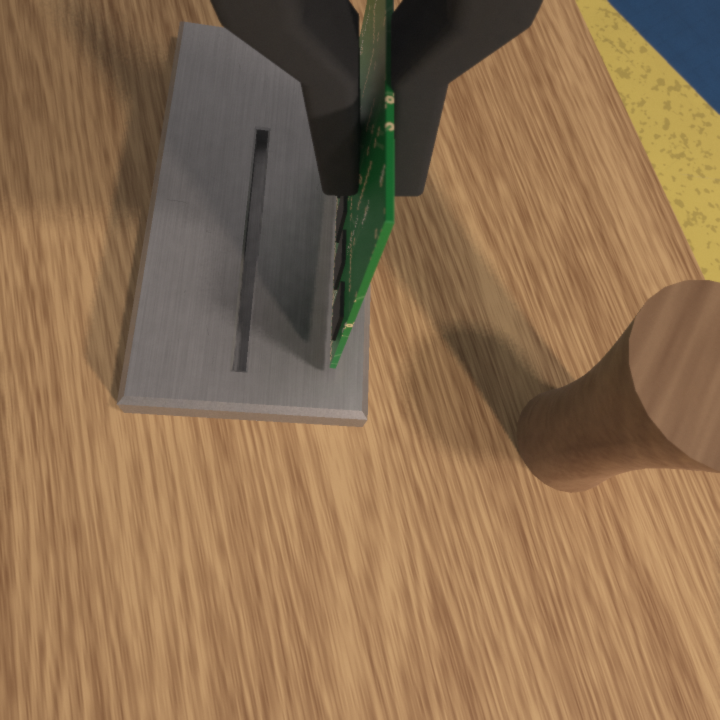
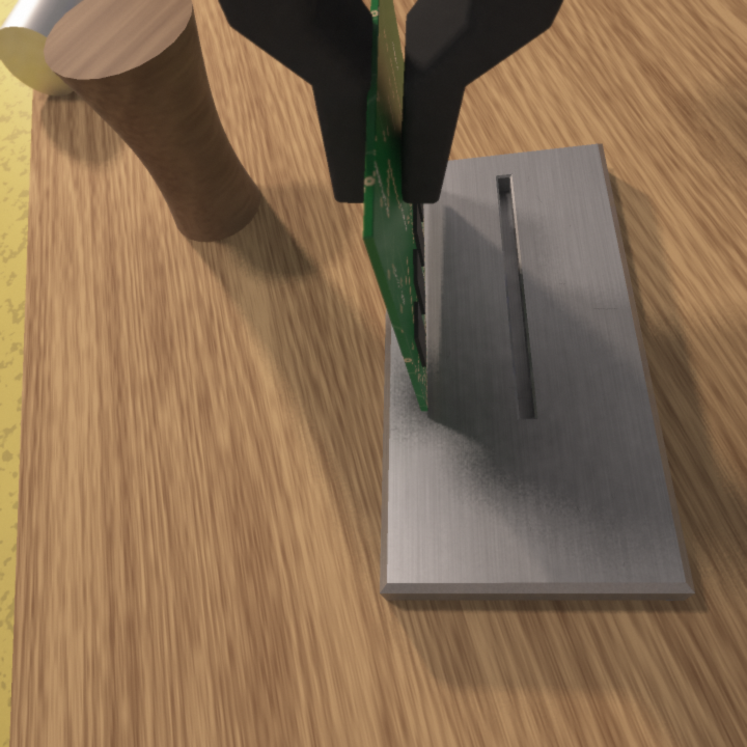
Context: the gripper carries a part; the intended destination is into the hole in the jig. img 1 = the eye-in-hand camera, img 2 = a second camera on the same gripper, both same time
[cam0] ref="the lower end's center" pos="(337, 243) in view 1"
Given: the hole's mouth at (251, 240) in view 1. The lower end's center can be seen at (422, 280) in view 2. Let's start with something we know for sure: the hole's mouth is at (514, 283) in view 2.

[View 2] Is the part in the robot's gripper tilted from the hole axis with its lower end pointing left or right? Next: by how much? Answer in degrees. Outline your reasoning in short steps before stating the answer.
Lower end at (422, 280)
50 mm back along its center line: (389, 135)
If it were straight, that would be at (395, 127)
The difference has a component of 6.1 px left
At about 5.1 px/mm, that's 6.1 / 5.1 = 1.2 mm
Its top leans asin(1.2 / 50) = 1° that way, so its lower end points right
Final answer: 1 degree right

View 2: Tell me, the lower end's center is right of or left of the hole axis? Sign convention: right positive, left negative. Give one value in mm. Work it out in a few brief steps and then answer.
Lower end at (422, 280), hole at (514, 283)
Gap along the axis ≈ 3.9 mm
Pushed straight in, it lands at (423, 288)
Its miss has a component of 90.6 px left
Scale that way ≈ 3.79 px/mm
Offset = 90.6 / 3.79 = 23.9 mm
Final answer: -23.9

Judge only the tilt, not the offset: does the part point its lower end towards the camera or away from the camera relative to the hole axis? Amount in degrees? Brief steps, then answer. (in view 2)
Lower end at (422, 280)
50 mm back along its center line: (389, 135)
If it were straight, that would be at (395, 127)
The difference has a component of 6.8 px towards the camera
At about 3.56 px/mm, that's 6.8 / 3.56 = 1.9 mm
Its top leans asin(1.9 / 50) = 2° that way, so its lower end points away from the camera
Final answer: 2 degrees away

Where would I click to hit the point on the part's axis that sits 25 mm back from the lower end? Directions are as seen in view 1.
(352, 188)

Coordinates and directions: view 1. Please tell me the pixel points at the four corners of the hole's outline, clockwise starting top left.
(256, 127), (268, 129), (245, 370), (232, 369)

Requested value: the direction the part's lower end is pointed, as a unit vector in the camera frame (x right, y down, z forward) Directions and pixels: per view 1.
[-0.18, 0.36, 0.92]

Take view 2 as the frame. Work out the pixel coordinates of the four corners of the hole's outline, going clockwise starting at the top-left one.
(497, 176), (510, 175), (535, 416), (519, 417)

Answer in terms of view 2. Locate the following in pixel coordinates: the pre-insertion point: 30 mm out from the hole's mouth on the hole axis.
(517, 203)

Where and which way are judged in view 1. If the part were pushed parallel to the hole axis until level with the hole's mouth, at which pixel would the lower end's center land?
(335, 250)

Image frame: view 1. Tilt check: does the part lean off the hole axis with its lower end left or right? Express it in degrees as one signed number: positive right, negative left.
-1

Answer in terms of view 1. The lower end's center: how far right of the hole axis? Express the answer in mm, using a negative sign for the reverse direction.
23.9
